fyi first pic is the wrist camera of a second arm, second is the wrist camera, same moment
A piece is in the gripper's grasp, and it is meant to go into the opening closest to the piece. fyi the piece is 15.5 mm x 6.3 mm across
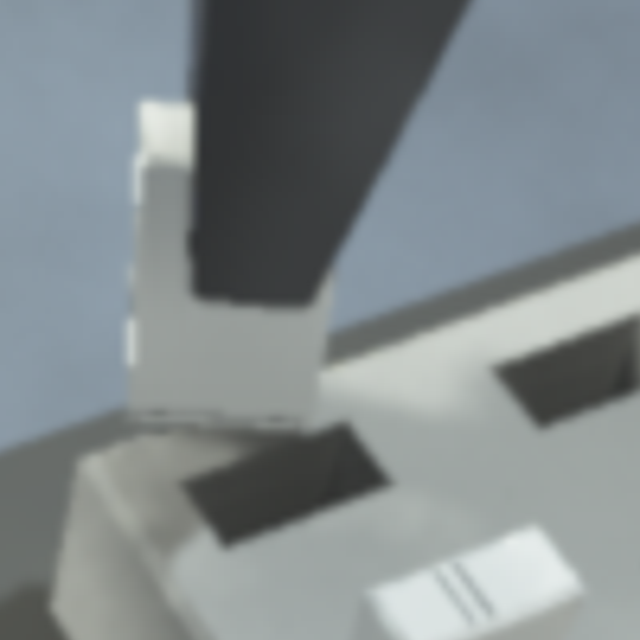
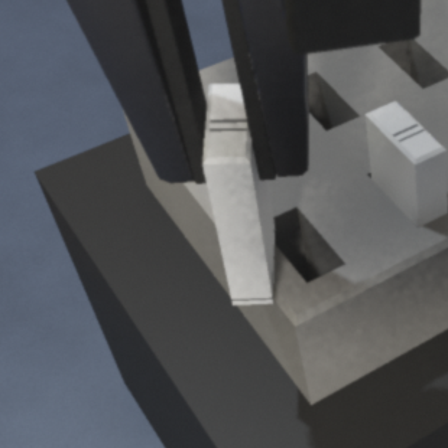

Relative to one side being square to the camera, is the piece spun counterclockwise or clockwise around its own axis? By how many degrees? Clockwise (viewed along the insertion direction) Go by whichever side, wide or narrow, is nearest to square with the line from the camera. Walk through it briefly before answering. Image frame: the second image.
Across its bottom, its midline runs from (239, 268) to (270, 267)
Square to the camera, that would run from (239, 270) to (270, 265)
So it's rolled about 10° clockwise
Answer: clockwise, 10°
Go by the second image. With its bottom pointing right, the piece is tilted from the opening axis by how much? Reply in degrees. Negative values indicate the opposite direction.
-2
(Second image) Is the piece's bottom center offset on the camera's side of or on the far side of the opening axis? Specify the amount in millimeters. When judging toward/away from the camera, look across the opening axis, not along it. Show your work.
The second image: bottom at (254, 268), opening at (301, 243)
The first image: bottom at (218, 398), opening at (286, 483)
Let g be the gap along the axis, d the offset away from the second image's camera, and s the offset to the right in the second image
s ≈ -8.3 mm
In the second image it looks -2.7 mm out along the axis: 0.69 g + 0.73 d + 0.02 s = -2.7
In the first image it looks -7.3 mm across the axis (right is positive): 0.91 d + 0.41 s = -7.3
Solving: g = 0.9 mm, d = -4.3 mm
Answer: camera's side, 4.3 mm
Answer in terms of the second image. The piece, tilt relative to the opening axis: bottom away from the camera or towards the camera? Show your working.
Bottom at (254, 268)
30 mm back along its center line: (233, 145)
If it were straight, that would be at (223, 132)
The difference has a component of 12.8 px towards the camera
At about 4.55 px/mm, that's 12.8 / 4.55 = 2.8 mm
Its top leans asin(2.8 / 30) = 5° that way, so its bottom points away from the camera
Answer: away
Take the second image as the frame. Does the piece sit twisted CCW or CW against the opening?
It sits twisted 30° CW.
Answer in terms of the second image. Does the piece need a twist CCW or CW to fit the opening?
It needs a 30° twist CCW.
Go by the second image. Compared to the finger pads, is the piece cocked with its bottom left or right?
left
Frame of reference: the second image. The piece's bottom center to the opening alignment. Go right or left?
right
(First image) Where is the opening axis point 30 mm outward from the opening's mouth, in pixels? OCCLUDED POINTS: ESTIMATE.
(350, 251)
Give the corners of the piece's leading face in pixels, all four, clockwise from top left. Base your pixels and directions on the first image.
(134, 370), (302, 378), (304, 427), (133, 418)
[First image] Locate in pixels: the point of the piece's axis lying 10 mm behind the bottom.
(225, 329)
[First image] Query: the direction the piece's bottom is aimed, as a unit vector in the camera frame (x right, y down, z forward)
[0.08, 0.68, 0.73]
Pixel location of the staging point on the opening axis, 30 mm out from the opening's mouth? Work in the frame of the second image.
(277, 109)
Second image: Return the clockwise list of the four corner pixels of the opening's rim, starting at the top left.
(258, 224), (296, 206), (346, 264), (306, 283)
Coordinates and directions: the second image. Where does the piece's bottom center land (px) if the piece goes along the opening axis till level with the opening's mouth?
(255, 271)
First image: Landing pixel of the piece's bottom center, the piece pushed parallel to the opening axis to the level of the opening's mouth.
(216, 405)
